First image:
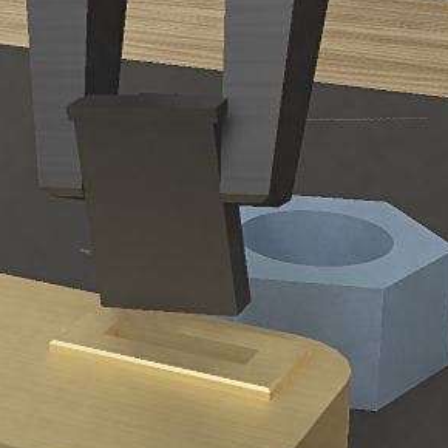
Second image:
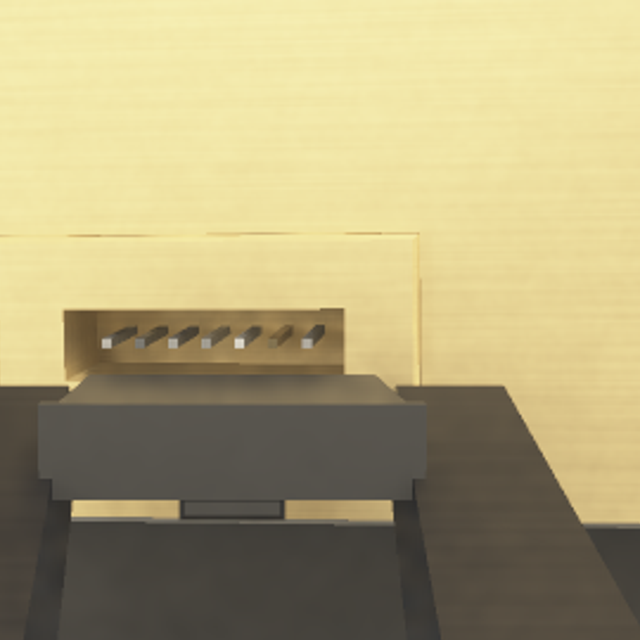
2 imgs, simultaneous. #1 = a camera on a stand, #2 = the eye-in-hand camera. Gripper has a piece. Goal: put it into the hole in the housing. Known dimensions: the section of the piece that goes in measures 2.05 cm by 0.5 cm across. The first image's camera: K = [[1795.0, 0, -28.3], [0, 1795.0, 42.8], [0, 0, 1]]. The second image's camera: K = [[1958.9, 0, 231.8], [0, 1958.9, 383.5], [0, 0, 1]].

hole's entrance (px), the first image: [180, 341]
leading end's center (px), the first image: [175, 305]
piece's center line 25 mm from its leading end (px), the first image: [151, 134]
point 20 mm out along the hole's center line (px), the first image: [183, 203]
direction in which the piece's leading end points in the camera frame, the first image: [0.15, 0.96, 0.24]
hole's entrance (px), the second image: [202, 345]
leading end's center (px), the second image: [232, 408]
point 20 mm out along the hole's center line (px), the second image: [153, 378]
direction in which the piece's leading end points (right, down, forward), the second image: [0.00, -0.07, 1.00]
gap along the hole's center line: 3 mm
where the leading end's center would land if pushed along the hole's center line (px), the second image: [238, 403]
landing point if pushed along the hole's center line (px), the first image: [174, 326]
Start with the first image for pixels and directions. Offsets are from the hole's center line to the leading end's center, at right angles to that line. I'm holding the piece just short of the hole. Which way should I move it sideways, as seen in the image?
Right.
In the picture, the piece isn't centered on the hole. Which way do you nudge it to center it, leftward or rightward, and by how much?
Rightward, 1 mm
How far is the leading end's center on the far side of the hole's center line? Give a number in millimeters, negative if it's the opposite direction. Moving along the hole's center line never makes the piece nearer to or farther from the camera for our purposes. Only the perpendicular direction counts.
5
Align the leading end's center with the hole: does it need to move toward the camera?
yes
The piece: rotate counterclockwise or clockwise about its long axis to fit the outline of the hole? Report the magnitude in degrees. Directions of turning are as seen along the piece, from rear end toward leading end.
counterclockwise, 1 degree
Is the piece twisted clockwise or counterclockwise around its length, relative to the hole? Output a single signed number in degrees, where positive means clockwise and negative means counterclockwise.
1
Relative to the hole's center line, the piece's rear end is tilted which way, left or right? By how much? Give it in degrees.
left, 9 degrees
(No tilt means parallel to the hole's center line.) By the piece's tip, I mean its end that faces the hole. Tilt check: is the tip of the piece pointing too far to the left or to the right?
right
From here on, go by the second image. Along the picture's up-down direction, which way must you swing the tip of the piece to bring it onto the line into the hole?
Upward
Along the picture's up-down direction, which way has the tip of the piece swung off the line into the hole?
Downward
